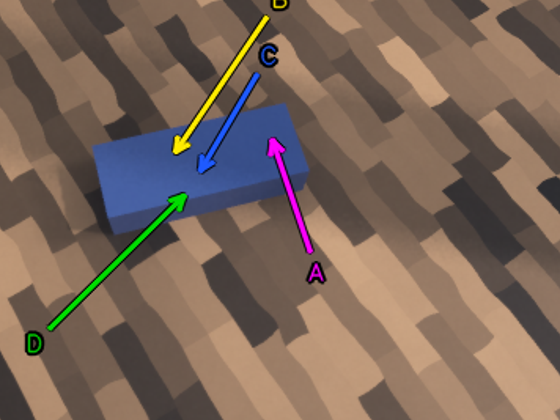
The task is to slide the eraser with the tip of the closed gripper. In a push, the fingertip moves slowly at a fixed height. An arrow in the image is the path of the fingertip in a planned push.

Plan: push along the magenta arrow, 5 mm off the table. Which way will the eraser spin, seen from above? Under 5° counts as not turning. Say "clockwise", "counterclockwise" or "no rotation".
counterclockwise
